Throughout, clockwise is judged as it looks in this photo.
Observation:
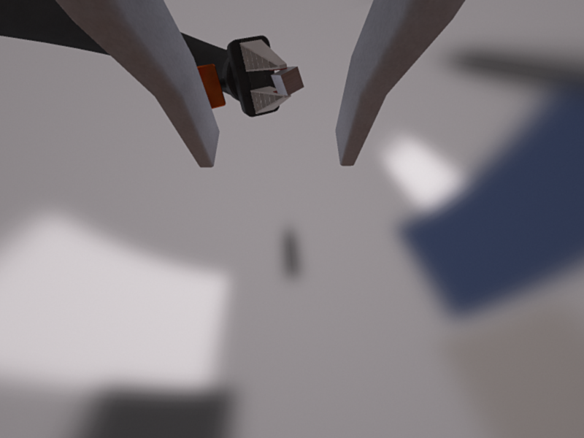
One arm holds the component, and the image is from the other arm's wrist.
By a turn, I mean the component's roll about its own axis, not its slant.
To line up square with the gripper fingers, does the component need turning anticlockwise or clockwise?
clockwise

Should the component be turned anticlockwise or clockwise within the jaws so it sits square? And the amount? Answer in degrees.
clockwise, 14°
